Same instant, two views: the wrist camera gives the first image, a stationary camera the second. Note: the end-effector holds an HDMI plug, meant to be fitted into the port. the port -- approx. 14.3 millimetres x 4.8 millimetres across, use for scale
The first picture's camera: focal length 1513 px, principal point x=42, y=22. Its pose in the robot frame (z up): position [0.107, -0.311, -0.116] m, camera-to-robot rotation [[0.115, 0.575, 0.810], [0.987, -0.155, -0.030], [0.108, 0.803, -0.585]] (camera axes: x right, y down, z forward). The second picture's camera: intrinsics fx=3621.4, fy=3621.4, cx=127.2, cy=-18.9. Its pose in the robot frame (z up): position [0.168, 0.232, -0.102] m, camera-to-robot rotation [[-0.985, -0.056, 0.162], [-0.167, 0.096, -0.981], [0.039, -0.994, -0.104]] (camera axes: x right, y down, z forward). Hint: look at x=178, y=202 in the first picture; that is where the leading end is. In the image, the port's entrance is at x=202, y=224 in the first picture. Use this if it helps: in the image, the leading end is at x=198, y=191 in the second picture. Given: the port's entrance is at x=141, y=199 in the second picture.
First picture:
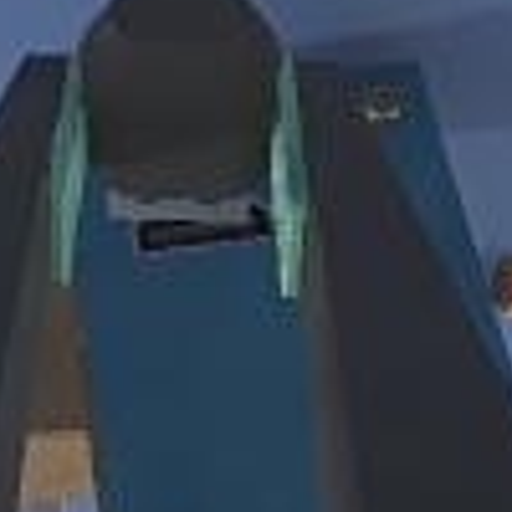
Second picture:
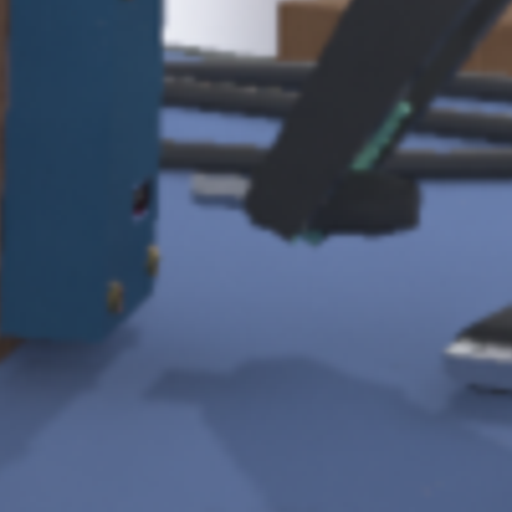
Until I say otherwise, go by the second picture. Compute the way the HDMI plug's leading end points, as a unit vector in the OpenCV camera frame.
[-0.98, -0.06, 0.21]
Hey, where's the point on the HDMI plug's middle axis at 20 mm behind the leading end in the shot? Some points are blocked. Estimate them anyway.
x=329, y=200
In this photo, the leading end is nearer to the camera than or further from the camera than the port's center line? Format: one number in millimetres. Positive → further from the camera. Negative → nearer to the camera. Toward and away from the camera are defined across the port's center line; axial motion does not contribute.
2.4
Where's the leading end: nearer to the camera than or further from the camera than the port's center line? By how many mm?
2.4 mm further
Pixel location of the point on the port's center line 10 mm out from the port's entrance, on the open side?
x=206, y=203
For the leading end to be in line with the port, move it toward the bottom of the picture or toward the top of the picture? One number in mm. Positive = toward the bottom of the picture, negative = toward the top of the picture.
1.8
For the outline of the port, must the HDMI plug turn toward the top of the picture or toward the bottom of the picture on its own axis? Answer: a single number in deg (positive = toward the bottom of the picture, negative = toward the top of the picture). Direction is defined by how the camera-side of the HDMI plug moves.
10.6
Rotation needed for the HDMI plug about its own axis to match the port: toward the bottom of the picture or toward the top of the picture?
down
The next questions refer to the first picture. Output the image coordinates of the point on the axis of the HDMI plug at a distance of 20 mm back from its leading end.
x=179, y=96
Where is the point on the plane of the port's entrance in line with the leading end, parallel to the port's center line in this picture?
x=179, y=239
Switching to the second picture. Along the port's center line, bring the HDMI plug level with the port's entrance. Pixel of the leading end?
x=145, y=187
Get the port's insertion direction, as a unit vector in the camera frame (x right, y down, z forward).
[-0.98, -0.06, 0.19]
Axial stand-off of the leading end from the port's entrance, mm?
8.3 mm
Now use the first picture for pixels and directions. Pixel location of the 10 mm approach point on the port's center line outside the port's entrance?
x=201, y=178
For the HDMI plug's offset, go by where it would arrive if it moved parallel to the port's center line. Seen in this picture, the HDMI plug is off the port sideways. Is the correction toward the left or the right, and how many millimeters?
Toward the right, 2.5 mm
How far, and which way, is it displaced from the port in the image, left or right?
2.5 mm left
